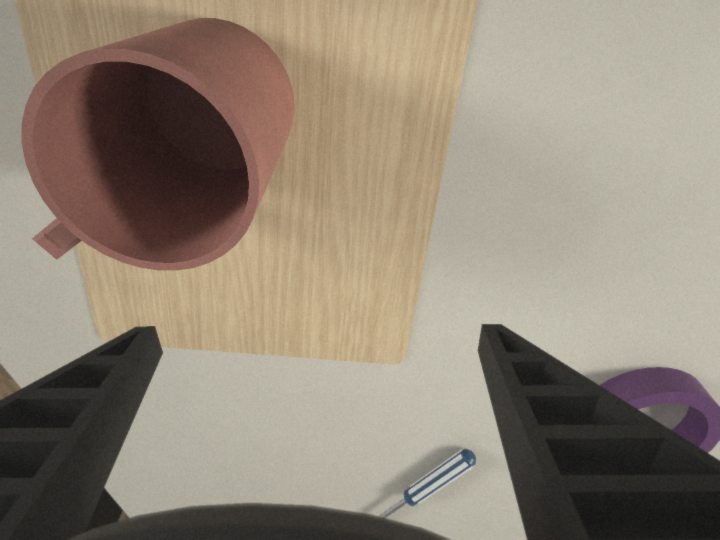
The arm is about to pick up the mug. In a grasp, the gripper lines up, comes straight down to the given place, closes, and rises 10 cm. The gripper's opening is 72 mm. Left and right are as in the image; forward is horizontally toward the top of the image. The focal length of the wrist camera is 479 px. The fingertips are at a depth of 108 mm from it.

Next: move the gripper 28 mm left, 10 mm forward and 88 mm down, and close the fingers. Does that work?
Yes

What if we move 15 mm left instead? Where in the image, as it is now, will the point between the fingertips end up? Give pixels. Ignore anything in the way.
(250, 338)

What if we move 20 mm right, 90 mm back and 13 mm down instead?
(390, 511)

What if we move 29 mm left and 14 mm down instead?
(206, 301)
